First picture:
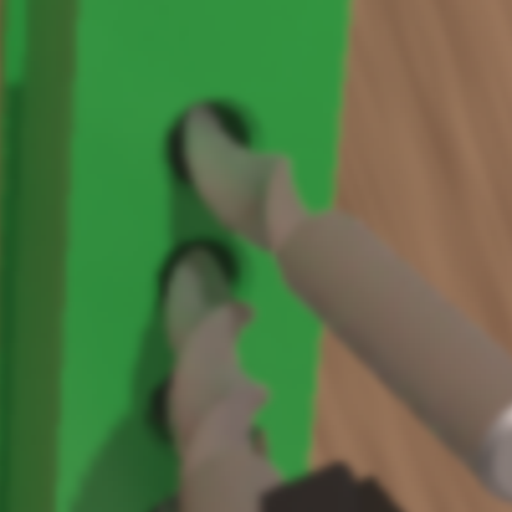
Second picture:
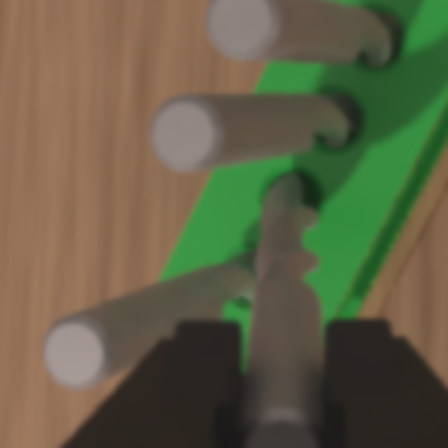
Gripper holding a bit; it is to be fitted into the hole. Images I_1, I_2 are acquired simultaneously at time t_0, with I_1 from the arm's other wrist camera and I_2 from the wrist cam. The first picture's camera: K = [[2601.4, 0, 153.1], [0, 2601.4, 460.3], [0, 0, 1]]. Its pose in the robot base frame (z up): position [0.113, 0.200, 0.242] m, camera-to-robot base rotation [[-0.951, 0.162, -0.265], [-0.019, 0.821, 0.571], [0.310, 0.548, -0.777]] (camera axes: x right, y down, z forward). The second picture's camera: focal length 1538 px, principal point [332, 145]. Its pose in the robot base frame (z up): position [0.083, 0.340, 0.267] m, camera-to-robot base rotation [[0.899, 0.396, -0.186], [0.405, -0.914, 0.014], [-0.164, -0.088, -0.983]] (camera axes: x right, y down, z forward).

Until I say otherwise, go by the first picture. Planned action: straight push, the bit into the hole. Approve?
No. Tilt the bit's back end 17° right and 4° down in the image, pivoting on its leading end. Then slide it straight in.
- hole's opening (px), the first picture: [202, 283]
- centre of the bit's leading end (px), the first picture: [207, 286]
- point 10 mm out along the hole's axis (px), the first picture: [237, 321]
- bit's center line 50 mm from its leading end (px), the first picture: [232, 484]
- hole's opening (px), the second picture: [292, 198]
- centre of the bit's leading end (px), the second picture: [290, 199]
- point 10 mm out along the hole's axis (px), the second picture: [275, 203]
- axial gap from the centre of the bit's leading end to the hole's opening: 1.0 mm
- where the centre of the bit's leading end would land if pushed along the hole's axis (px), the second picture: [291, 198]
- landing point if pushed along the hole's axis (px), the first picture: [203, 283]

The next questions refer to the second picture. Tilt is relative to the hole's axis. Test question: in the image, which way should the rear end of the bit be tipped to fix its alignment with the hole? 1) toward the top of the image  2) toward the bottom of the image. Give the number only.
1

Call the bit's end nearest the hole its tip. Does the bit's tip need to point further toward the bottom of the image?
Yes
